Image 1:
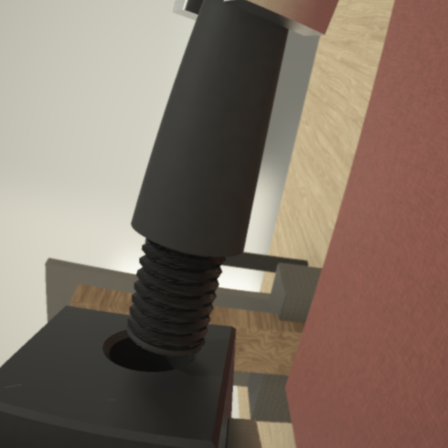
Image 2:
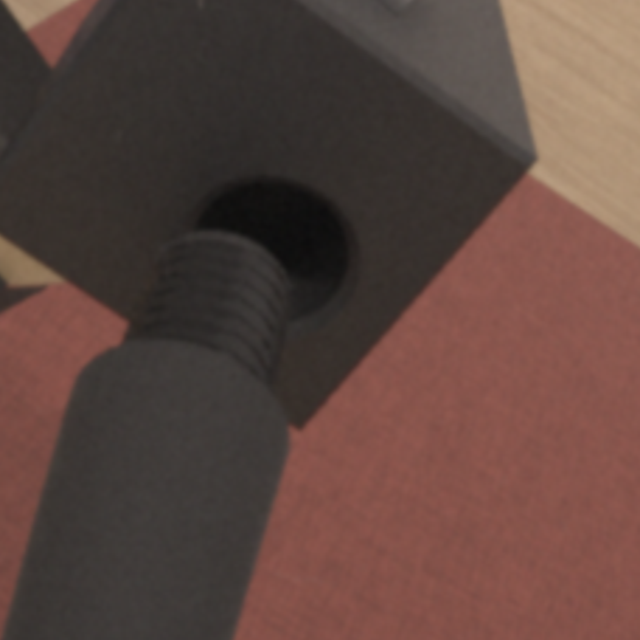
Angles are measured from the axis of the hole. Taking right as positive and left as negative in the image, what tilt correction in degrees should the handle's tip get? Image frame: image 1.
10°

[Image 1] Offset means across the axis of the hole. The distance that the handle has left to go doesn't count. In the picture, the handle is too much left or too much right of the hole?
Too much right

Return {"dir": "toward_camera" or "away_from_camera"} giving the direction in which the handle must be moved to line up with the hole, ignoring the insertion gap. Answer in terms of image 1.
{"dir": "away_from_camera"}

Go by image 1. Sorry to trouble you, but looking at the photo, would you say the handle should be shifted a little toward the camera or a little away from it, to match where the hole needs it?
away
